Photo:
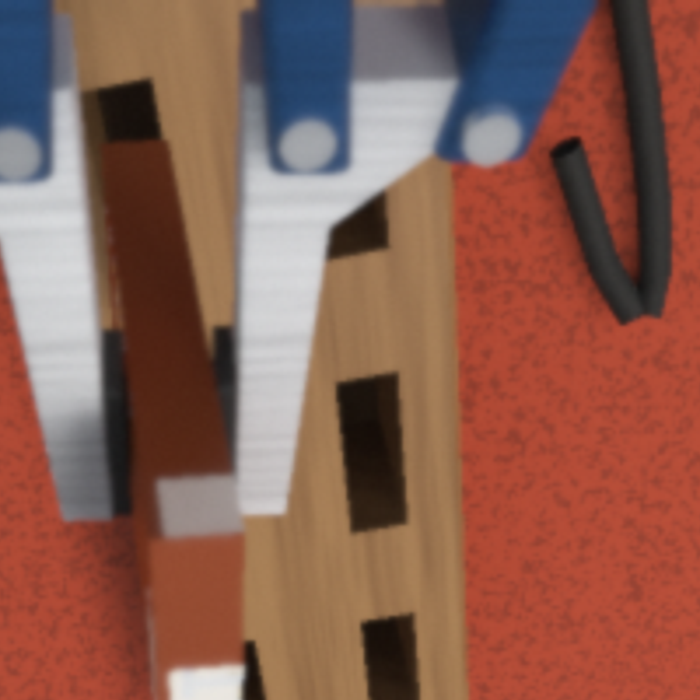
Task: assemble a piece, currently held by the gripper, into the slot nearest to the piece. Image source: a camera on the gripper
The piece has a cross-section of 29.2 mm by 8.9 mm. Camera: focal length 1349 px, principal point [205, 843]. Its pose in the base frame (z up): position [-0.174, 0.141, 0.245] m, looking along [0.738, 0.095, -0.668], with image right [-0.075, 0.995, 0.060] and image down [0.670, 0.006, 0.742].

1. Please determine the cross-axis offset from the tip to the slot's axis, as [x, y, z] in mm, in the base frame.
[1.2, 0.3, 0.0]

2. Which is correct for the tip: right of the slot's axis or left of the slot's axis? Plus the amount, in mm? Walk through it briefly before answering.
Tip at [139, 250], slot at [137, 195]
Gap along the axis ≈ 21.2 mm
Pushed straight in, it lands at [135, 186]
Its miss has a component of 1.2 px left
Scale that way ≈ 6.7 px/mm
Offset = 1.2 / 6.7 = 0.2 mm
=> left, 0.2 mm

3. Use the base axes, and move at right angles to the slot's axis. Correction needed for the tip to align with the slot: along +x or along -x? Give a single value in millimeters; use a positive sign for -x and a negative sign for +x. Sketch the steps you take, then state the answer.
Move right ≈ 0.2 mm, along [-0.10, 1.00, 0.00]
Move farther from the camera ≈ 1.3 mm, along [1.00, 0.10, 0.00]
x: 0.2 × -0.1 + 1.3 × 1.0 = 1.3 mm
=> -1.3

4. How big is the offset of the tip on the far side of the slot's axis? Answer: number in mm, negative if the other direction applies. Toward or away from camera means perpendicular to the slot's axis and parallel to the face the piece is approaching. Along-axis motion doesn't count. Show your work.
Tip at [139, 250], slot at [137, 195]
Gap along the axis ≈ 21.2 mm
Pushed straight in, it lands at [135, 186]
Its miss has a component of 8.8 px closer to the camera
Scale that way ≈ 6.9 px/mm
Offset = 8.8 / 6.9 = 1.3 mm
=> -1.3

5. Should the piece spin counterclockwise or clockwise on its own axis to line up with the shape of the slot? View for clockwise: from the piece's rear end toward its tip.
counterclockwise

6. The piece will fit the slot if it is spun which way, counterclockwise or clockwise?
counterclockwise

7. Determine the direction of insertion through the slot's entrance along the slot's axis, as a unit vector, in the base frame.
[0.00, 0.00, -1.00]

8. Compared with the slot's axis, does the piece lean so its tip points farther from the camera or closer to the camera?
closer

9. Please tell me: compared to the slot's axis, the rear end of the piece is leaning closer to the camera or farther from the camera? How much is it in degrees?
farther, 3 degrees

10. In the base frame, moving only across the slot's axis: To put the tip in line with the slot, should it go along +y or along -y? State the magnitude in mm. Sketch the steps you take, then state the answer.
Move right ≈ 0.2 mm, along [-0.10, 1.00, 0.00]
Move farther from the camera ≈ 1.3 mm, along [1.00, 0.10, 0.00]
y: 0.2 × 1.0 + 1.3 × 0.1 = 0.3 mm
=> +y, 0.3 mm

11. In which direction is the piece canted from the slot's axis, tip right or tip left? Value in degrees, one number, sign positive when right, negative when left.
-2

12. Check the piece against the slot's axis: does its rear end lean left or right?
right
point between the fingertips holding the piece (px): [172, 484]
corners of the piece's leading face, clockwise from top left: [99, 142], [168, 139], [174, 345], [113, 348]
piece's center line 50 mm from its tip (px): [171, 464]
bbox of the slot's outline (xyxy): [78, 77, 190, 300]
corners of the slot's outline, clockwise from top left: [78, 92], [151, 77], [190, 287], [124, 300]
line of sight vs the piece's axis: 27 degrees
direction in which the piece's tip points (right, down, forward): [-0.10, -0.77, 0.63]
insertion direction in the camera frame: [-0.06, -0.74, 0.67]
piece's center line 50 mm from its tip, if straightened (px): [151, 447]
